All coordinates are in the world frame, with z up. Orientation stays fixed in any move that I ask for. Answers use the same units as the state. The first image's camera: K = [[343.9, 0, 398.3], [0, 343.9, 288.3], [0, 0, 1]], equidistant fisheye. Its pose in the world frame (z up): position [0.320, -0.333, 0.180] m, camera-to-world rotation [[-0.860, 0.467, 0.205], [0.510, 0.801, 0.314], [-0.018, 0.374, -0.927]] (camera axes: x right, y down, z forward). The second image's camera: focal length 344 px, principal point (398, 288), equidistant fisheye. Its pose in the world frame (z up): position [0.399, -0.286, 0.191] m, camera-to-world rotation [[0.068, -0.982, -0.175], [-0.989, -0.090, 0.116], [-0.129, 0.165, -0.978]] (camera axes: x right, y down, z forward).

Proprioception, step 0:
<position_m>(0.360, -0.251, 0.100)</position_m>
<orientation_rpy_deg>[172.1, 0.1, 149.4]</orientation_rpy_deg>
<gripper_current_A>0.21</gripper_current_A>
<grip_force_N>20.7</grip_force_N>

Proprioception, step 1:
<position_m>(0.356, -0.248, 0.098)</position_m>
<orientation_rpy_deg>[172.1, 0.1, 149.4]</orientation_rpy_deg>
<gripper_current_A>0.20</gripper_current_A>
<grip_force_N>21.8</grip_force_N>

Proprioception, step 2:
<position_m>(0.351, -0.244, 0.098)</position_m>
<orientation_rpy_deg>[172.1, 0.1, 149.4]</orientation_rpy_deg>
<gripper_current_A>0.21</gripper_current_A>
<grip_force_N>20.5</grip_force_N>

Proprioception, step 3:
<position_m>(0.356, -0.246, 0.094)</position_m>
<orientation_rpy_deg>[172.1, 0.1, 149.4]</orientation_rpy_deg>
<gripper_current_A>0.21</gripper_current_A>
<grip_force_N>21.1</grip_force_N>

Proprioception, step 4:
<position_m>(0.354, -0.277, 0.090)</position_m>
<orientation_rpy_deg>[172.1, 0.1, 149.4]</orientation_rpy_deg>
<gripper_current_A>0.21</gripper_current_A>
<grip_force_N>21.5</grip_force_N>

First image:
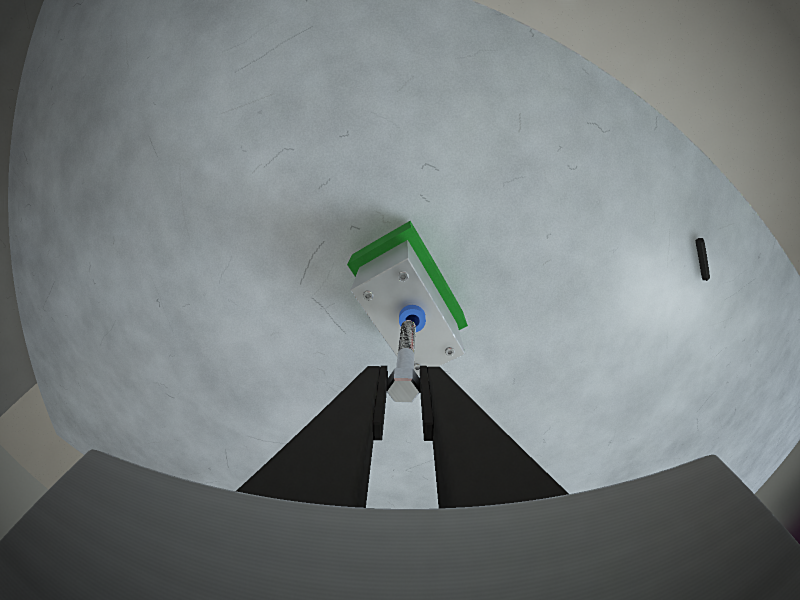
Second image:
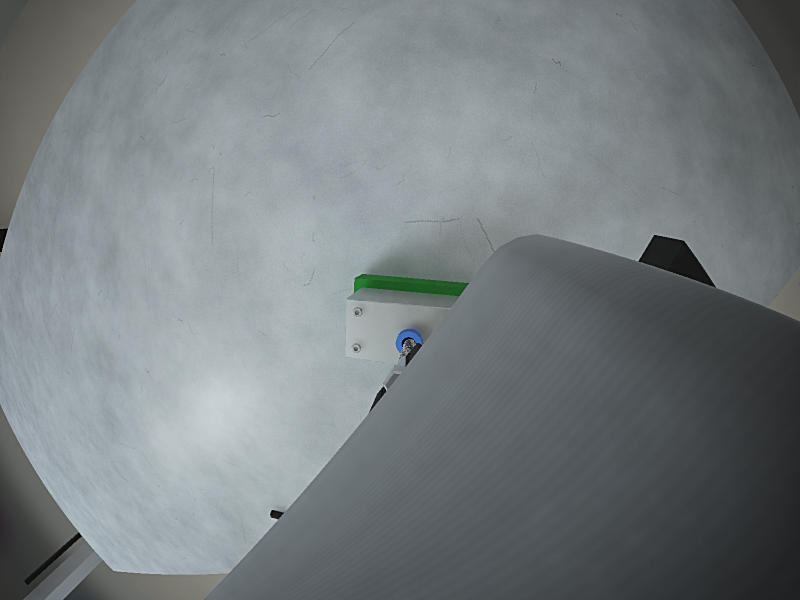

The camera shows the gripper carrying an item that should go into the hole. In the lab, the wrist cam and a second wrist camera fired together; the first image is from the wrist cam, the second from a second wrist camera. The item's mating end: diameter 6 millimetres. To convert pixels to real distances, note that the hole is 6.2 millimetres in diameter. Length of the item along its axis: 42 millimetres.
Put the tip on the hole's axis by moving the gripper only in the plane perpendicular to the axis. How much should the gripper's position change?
(-0.001, 0.001, 0.000)

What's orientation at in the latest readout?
[172.1, 0.1, 149.4]

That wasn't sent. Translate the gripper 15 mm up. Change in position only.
(0.000, 0.000, 0.015)
